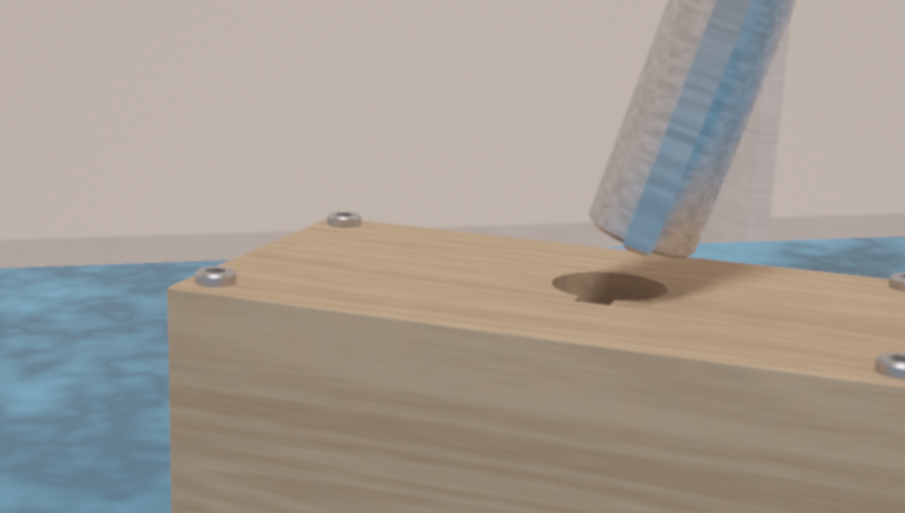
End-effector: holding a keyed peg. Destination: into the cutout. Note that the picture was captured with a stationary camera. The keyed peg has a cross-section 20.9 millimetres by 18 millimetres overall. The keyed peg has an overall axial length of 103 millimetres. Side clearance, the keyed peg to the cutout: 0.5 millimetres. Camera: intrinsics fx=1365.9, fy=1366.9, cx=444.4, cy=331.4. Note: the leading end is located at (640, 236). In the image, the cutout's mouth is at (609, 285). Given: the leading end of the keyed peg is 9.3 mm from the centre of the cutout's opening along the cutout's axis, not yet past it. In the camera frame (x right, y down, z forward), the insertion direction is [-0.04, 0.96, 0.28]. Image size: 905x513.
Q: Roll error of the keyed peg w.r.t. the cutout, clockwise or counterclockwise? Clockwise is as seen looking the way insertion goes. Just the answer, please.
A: Counterclockwise

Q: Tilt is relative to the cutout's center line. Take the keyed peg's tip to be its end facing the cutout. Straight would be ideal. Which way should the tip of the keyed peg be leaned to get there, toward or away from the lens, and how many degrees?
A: Toward the lens, 2.6°

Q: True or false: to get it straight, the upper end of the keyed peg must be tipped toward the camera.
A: False

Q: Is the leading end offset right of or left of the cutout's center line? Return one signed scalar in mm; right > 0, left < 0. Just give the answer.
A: 4.3

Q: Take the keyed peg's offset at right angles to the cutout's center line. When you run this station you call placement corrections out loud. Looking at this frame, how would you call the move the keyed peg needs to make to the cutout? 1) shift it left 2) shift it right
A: 1

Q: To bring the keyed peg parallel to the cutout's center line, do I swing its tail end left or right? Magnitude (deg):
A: Left, 16.2°

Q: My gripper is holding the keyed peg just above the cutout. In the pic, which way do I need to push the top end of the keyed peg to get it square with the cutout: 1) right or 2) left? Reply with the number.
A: 2

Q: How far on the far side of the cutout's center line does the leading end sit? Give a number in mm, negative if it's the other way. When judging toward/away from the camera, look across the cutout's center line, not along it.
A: -3.4

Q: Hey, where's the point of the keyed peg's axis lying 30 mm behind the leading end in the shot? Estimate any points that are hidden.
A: (710, 56)

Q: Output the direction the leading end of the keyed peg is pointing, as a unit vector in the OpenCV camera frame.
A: [-0.31, 0.89, 0.35]

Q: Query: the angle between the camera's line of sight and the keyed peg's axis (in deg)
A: 76.3°

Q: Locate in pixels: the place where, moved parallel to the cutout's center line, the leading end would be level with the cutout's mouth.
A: (635, 292)
